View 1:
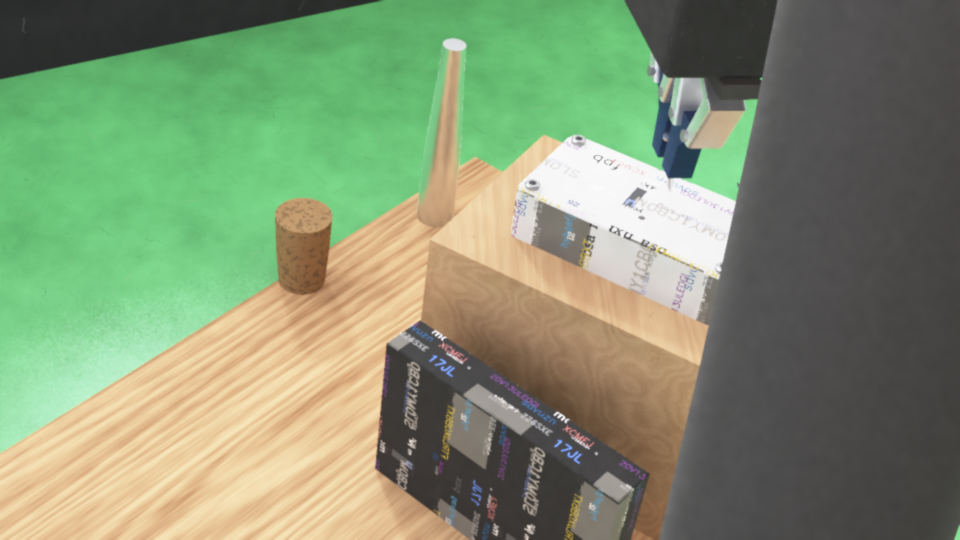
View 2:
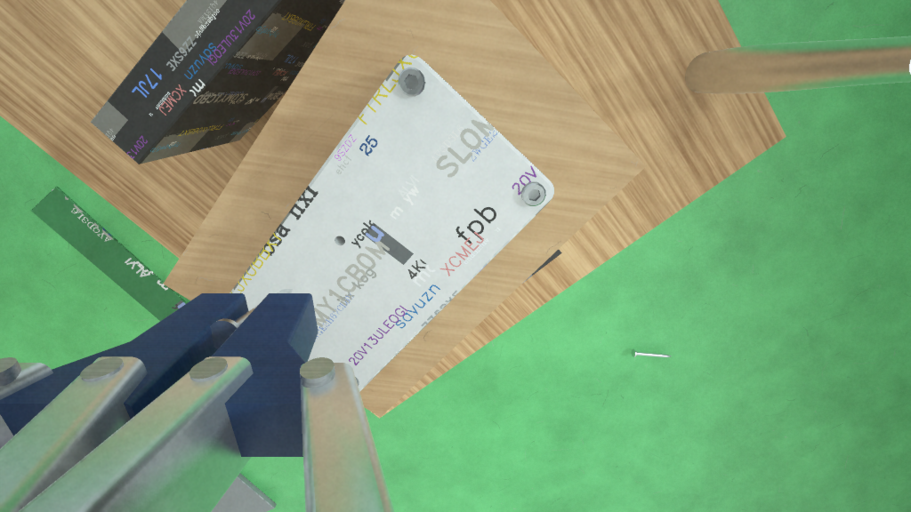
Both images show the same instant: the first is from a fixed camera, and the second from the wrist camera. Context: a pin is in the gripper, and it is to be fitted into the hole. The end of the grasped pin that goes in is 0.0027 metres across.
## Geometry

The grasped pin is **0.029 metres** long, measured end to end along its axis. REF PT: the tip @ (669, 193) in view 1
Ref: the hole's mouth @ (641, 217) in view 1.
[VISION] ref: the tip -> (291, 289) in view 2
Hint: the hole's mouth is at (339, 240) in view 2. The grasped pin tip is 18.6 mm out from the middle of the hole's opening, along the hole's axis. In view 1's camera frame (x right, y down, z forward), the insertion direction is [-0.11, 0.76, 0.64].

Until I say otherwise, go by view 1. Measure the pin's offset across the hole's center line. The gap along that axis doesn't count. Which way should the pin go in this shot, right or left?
It should go left.

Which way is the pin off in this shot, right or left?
It's off to the right.

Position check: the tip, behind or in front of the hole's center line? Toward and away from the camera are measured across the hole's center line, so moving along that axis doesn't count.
in front

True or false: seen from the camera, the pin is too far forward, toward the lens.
True

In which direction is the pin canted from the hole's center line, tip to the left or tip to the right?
right

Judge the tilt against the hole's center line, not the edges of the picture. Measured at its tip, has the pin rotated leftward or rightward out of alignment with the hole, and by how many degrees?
Rightward, 10°
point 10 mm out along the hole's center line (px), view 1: (646, 198)
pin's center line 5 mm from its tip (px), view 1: (670, 183)
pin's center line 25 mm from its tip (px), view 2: (236, 327)
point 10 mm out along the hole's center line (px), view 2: (329, 254)
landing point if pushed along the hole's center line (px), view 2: (316, 259)
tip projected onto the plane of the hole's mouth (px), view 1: (660, 229)

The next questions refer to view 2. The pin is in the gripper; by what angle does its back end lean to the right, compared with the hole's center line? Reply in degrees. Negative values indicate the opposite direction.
0
